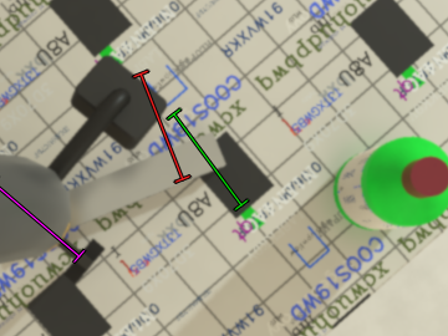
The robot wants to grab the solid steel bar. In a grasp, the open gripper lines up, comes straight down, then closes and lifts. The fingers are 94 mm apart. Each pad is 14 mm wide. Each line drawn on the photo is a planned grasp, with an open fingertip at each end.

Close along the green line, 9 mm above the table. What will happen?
It swings in the fingers, since they grip too far from its center of mass.
